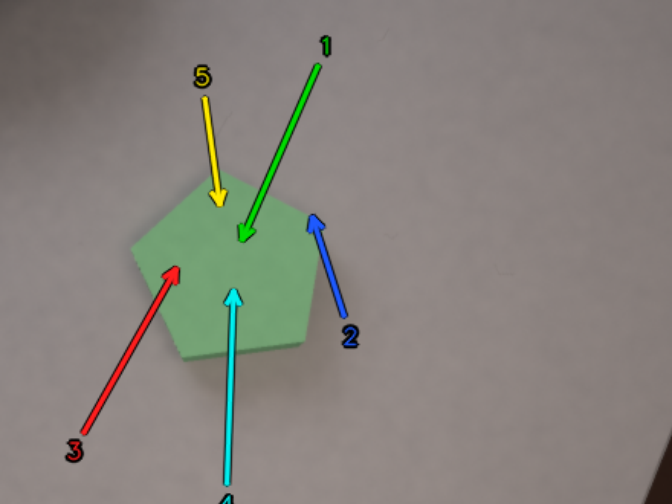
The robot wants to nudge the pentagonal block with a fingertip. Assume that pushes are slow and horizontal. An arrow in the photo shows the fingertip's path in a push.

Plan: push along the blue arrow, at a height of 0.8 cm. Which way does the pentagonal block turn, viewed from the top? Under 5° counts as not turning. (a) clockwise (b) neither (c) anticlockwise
c

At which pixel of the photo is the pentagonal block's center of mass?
[231, 272]

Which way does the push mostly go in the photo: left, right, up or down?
up

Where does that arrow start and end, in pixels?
From [344, 315] to [312, 217]
